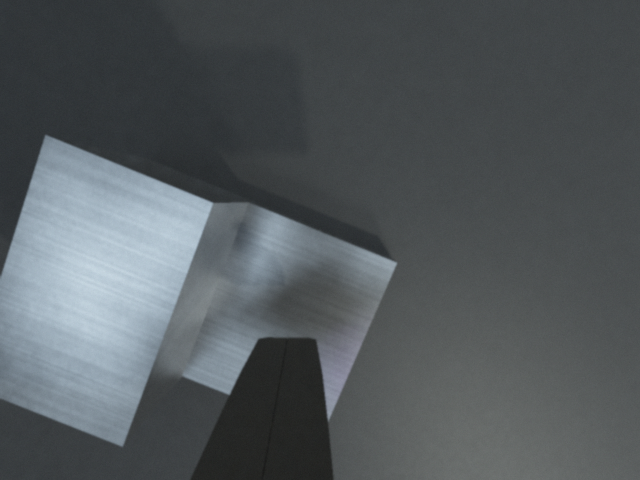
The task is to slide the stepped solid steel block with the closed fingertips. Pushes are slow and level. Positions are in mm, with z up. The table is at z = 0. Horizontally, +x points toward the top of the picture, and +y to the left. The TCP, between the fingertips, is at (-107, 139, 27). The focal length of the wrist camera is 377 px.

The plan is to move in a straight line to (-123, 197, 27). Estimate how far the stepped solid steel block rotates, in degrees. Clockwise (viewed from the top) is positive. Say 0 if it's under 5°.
30

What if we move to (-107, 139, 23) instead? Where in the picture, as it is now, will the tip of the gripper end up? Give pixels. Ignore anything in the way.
(290, 337)
